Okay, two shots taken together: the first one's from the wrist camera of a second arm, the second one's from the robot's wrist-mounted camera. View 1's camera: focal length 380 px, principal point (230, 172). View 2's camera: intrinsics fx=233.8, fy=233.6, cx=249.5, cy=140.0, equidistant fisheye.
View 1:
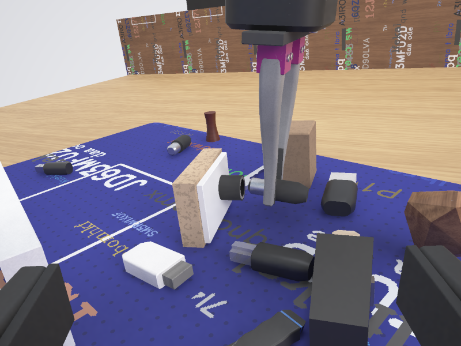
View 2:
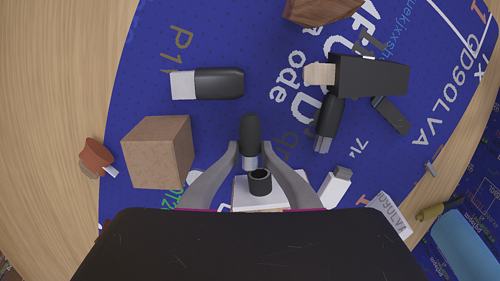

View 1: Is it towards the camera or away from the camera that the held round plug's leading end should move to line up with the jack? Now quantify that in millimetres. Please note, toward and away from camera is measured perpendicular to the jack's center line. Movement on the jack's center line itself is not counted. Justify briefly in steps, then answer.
View 1: tip at (249, 185), jack at (242, 187)
View 2: tip at (250, 169), jack at (259, 173)
Let g be the gap along the axis, d the offset away from view 1's camera, and s the offset downward in view 1
s ≈ -1.9 mm
In view 1 it looks 5.3 mm out along the axis: 0.97 g + 0.23 d = 5.3
In view 2 it looks -6.5 mm across the axis (right is positive): -0.9 d + 0.44 s = -6.5
Solving: g = 4.0 mm, d = 6.3 mm
Final answer: towards, 6.3 mm
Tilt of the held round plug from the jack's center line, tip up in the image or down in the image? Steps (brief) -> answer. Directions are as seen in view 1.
Tip at (249, 185)
30 mm back along its center line: (290, 192)
If it were straight, that would be at (291, 185)
The difference has a component of 6.6 px down in the image
At about 1.43 px/mm, that's 6.6 / 1.43 = 4.6 mm
Its tail end leans asin(4.6 / 30) = 9° that way, so its tip points up in the image
Final answer: up
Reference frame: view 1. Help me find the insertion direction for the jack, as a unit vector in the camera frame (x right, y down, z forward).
[-0.97, 0.00, 0.26]
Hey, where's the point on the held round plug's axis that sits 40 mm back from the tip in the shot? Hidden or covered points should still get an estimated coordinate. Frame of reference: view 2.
(250, 116)
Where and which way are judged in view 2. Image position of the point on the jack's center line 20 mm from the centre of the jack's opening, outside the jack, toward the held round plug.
(256, 150)
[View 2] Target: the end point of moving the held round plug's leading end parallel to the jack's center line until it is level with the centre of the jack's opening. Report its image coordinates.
(250, 173)
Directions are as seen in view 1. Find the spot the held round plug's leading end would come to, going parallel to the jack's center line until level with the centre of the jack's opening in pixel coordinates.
(244, 185)
